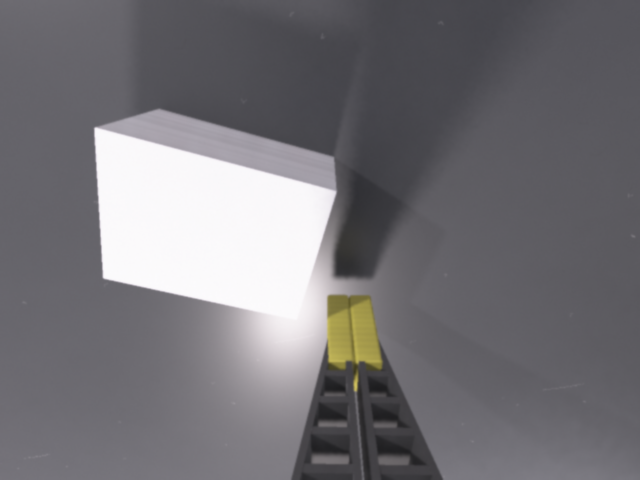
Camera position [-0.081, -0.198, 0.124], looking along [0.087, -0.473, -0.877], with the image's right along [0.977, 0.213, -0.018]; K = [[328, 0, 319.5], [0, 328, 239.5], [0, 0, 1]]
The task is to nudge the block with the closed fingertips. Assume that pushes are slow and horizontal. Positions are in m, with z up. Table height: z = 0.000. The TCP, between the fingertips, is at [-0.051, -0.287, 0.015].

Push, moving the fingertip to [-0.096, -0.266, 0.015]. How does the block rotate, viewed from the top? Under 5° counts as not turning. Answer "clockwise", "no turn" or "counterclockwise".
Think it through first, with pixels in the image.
The push goes from [348, 308] to [250, 245].
In the image, it goes mostly left.
The center of mass is at [227, 213]. Projected to the push's height, it's at [229, 208].
The push's line passes below the center of mass.
Pushing left, below the center of mass, turns it clockwise.
Answer: clockwise

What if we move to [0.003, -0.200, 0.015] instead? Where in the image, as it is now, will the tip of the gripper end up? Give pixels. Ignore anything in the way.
[584, 128]
